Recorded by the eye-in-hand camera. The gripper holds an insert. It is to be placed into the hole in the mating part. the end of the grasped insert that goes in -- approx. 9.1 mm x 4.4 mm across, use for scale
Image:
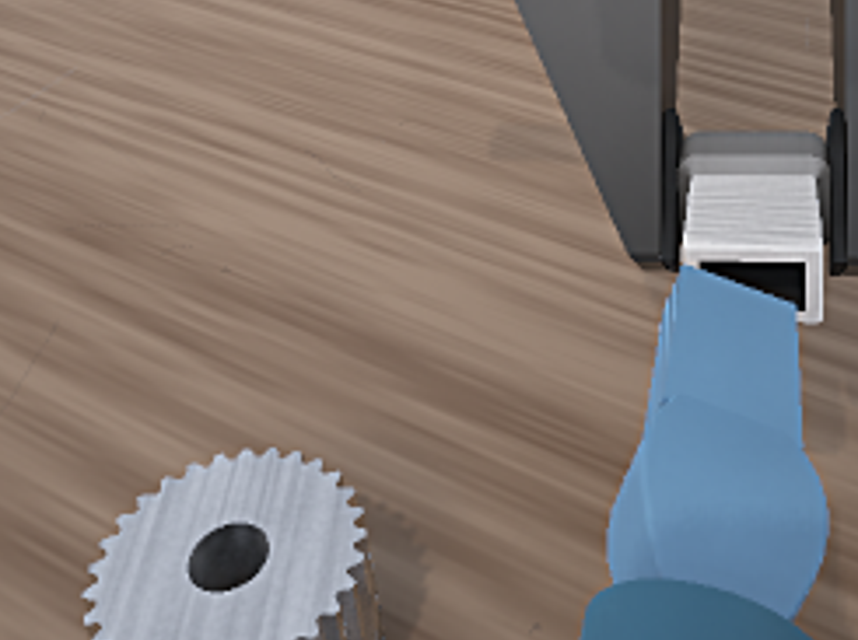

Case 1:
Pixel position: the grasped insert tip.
(729, 306)
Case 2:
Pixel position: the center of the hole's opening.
(752, 286)
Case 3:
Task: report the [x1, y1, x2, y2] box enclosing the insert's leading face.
[666, 263, 792, 347]
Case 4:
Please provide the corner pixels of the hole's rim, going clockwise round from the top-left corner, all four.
(698, 260), (806, 262), (805, 312), (699, 309)
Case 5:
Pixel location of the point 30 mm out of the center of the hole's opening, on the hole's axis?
(747, 519)
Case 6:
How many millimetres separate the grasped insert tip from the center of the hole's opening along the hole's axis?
19.3 mm
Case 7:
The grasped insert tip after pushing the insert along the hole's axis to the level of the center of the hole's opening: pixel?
(735, 187)
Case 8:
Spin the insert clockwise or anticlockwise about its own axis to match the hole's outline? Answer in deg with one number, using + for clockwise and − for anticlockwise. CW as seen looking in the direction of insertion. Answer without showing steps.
-21.7
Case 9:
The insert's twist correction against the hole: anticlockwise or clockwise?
The twist correction is anticlockwise.
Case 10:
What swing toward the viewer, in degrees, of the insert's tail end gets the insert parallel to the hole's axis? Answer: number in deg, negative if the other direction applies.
-2.2
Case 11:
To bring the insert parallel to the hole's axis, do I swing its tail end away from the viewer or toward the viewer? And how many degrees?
2.2° away
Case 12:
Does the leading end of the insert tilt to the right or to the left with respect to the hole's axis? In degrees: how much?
0.1° right
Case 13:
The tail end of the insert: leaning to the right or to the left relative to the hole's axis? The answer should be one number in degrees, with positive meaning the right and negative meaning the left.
-0.1
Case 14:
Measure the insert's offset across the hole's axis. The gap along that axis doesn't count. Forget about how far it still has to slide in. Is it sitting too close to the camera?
Yes
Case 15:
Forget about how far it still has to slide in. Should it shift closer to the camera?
No
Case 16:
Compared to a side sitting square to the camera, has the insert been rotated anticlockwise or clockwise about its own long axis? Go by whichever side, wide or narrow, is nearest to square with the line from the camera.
Clockwise
